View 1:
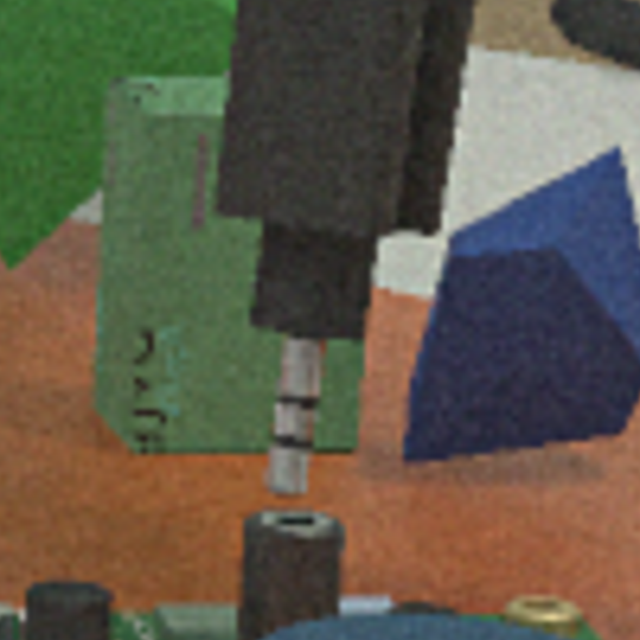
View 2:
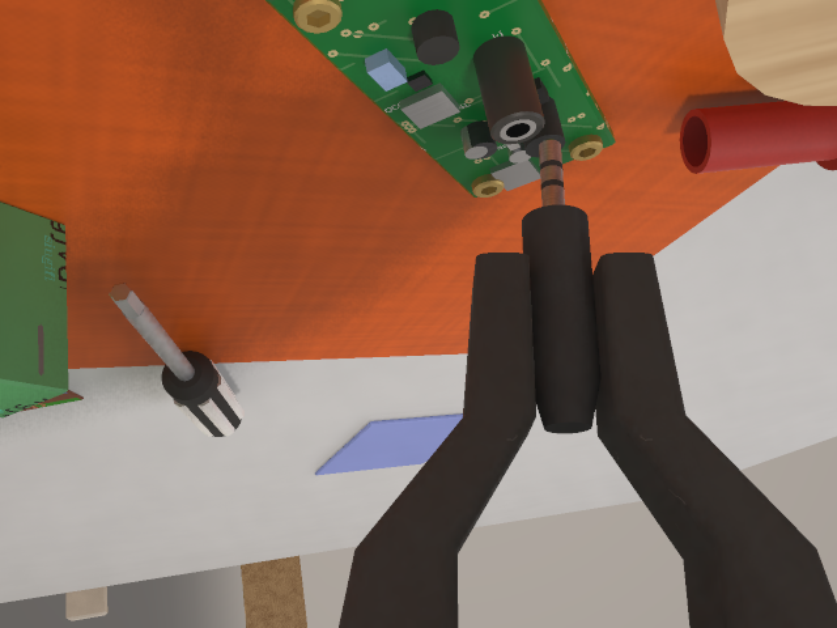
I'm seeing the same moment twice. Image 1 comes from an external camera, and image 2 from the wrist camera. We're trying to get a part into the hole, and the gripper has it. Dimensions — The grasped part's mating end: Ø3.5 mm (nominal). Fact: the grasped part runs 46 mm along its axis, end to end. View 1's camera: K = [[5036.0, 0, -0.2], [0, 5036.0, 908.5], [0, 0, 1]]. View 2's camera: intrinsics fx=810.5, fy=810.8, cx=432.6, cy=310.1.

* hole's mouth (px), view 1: x=294, y=520
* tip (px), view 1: x=284, y=495
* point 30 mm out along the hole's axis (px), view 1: x=317, y=177
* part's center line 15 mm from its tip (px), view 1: x=308, y=320
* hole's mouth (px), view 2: x=518, y=130
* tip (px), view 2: x=549, y=143
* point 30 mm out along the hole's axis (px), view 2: x=560, y=302
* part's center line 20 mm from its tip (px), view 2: x=556, y=256
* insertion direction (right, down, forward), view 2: [-0.17, -0.92, 0.34]
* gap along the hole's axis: 3.3 mm
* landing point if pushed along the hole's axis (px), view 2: x=545, y=125
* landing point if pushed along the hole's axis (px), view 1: x=282, y=532
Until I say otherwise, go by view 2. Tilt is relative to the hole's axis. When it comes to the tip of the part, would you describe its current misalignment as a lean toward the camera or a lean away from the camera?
Away
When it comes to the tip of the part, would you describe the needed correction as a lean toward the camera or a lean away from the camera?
Toward
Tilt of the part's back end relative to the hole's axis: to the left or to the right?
left
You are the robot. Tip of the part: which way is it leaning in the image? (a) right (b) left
a
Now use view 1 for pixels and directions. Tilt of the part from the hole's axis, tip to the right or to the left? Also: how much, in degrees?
left, 4°
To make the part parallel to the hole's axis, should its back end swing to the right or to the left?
left
